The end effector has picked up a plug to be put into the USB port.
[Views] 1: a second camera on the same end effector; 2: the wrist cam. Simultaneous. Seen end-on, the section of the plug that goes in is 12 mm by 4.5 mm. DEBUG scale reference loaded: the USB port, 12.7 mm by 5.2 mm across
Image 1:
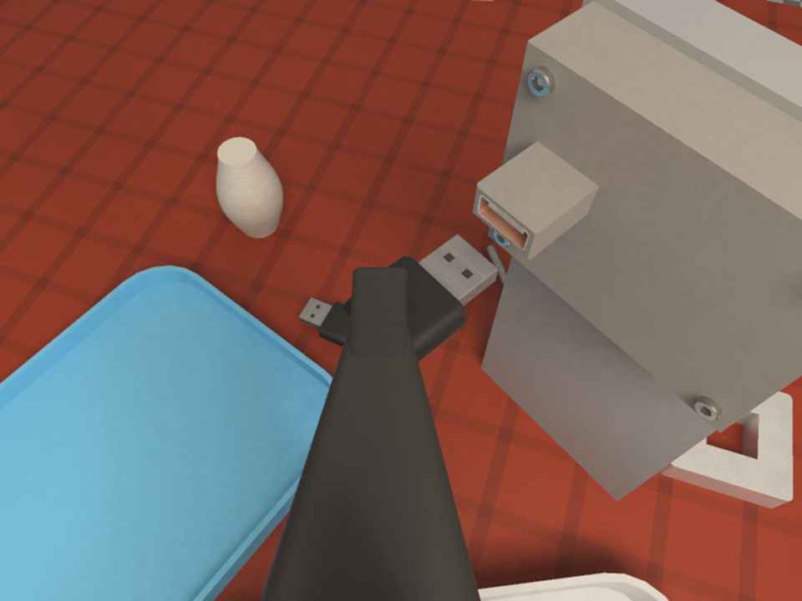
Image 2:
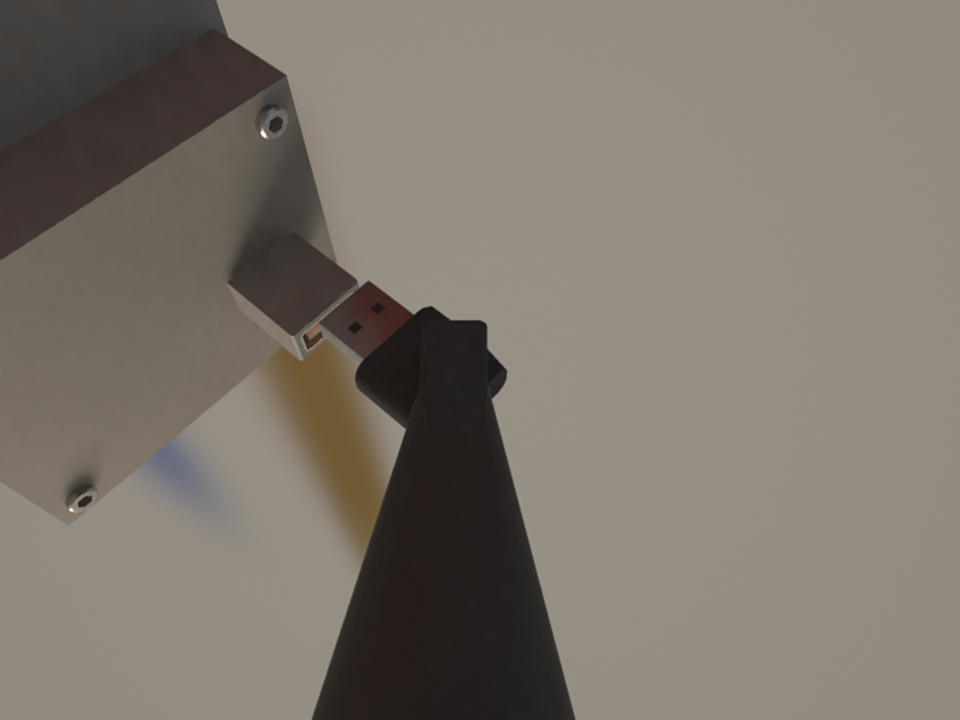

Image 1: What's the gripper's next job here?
Shift the plug 2.5 mm toward the top of the picture and 7.9 mm toward the viewer. Then guide it straight in.
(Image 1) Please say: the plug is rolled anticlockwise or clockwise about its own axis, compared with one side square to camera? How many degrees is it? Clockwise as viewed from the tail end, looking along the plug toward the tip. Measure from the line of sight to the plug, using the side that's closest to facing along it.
anticlockwise, 23°
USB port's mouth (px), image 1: (502, 222)
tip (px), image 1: (476, 256)
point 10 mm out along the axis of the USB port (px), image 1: (466, 249)
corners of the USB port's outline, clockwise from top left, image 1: (481, 195), (528, 233), (523, 249), (478, 212)
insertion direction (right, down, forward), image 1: [0.75, -0.56, 0.34]
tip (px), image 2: (345, 307)
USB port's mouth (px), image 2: (330, 321)
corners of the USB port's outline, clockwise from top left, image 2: (301, 335), (352, 292), (357, 308), (307, 350)
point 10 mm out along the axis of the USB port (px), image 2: (367, 351)
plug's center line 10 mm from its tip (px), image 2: (385, 339)
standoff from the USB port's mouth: 5.0 mm
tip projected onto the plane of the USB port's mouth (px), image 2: (326, 292)
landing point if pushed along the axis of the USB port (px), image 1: (493, 244)
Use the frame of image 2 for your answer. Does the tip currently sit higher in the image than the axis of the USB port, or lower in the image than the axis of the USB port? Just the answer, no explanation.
higher
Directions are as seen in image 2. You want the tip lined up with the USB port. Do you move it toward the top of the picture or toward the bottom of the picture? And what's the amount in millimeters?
down, 3.7 mm
